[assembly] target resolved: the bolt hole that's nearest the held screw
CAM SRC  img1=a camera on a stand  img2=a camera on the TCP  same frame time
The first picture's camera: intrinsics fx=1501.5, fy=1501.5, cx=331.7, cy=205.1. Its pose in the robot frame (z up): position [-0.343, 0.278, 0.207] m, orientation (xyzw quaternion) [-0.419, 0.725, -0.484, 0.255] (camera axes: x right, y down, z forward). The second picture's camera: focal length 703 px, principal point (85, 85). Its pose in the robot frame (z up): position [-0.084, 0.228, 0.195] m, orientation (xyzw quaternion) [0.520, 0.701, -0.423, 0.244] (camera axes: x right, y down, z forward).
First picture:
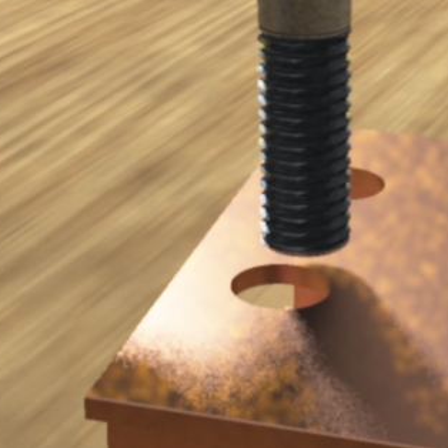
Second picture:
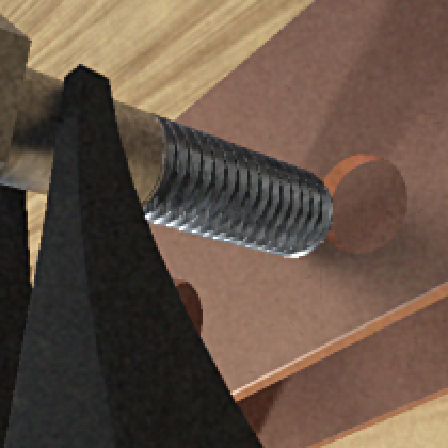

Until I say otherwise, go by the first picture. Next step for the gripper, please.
Move the held screw 5 mm left and 11 mm towards the camera. Then push it straight in.
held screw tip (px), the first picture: (305, 240)
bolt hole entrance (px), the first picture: (280, 285)
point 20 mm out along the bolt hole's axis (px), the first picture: (282, 200)
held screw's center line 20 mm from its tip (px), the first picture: (305, 154)
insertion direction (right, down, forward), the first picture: [-0.04, 0.92, 0.40]
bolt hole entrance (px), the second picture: (359, 202)
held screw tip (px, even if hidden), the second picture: (296, 213)
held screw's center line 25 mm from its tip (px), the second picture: (218, 189)
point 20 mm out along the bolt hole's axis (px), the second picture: (301, 177)
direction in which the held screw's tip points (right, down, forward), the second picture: [0.79, 0.30, 0.54]
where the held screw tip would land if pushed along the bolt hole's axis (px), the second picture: (312, 220)
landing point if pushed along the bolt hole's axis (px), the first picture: (305, 264)

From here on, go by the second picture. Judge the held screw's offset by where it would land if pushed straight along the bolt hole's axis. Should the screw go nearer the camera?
Yes

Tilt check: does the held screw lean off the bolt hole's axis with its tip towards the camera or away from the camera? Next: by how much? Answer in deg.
1 degree away
